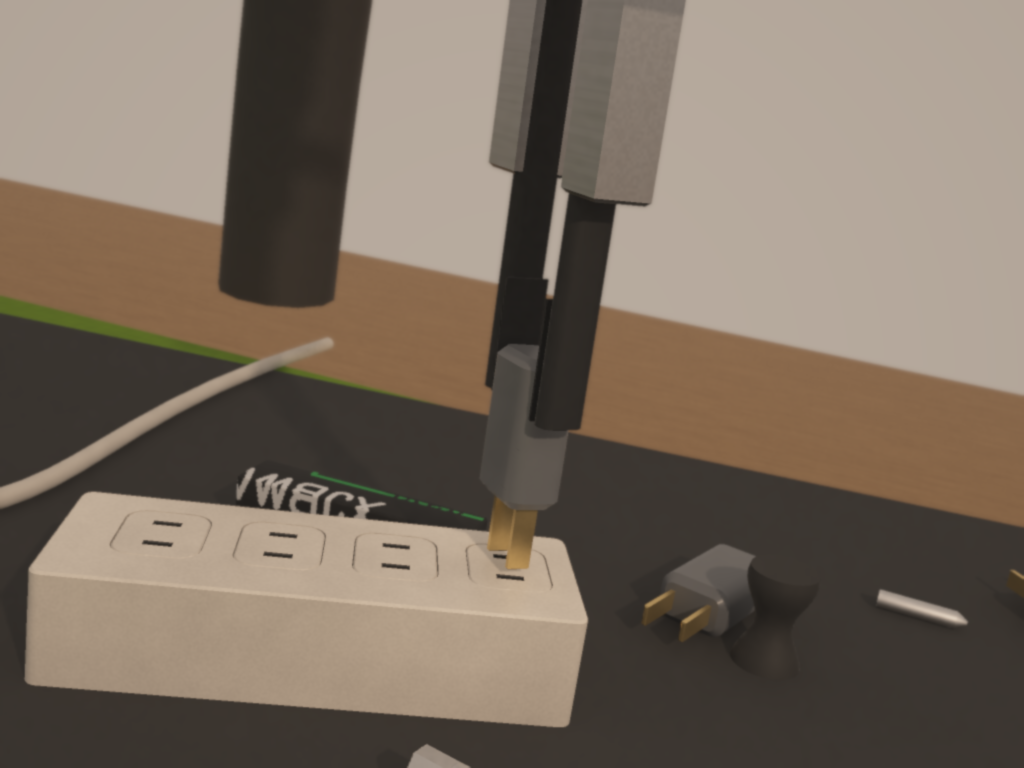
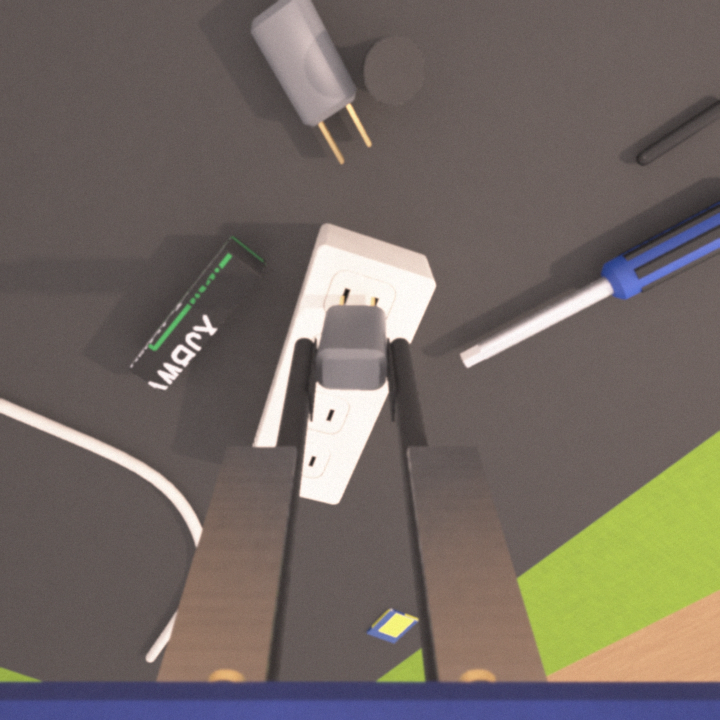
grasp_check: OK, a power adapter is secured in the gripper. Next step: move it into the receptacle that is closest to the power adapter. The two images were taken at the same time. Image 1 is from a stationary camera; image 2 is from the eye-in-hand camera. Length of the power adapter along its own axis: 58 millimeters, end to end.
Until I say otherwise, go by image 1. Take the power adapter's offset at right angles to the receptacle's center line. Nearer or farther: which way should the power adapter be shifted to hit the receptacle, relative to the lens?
Nearer
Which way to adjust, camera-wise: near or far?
Near.
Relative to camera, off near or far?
Far
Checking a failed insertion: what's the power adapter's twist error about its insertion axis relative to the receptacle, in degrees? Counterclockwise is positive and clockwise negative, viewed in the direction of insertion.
19°
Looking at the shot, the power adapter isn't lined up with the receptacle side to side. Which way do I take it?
Right
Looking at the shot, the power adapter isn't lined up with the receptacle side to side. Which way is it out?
Left
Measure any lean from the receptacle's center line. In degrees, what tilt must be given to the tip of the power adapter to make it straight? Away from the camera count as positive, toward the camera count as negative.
+3°
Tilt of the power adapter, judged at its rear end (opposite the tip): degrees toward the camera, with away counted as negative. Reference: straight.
-3°
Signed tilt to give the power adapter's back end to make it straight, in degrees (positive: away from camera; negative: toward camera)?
-3°
